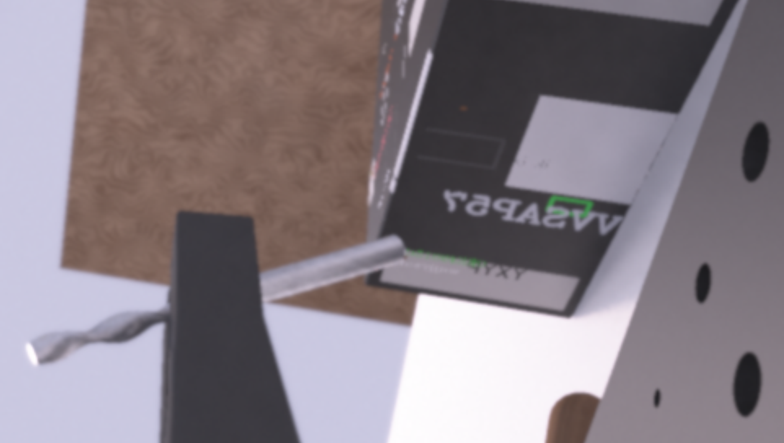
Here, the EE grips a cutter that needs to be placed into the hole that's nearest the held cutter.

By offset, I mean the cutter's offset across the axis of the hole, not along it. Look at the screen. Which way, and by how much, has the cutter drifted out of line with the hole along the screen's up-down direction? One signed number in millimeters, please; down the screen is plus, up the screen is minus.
+1.9 mm
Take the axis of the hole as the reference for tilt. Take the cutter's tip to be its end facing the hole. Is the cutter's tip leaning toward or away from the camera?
It's leaning away from the camera.
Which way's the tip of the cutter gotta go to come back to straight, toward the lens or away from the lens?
Toward
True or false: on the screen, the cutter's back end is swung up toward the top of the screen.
False
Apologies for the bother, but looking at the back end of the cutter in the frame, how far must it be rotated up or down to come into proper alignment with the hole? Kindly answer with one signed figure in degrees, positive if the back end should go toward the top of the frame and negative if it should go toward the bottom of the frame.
+22°
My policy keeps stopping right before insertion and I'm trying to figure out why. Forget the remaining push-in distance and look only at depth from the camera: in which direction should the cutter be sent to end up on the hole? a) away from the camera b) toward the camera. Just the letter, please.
b
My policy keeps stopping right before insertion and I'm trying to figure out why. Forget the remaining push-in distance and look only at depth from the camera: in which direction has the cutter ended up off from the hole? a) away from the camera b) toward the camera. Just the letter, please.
a
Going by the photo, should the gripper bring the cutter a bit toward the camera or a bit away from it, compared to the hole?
A bit toward the camera, 6.7 mm.
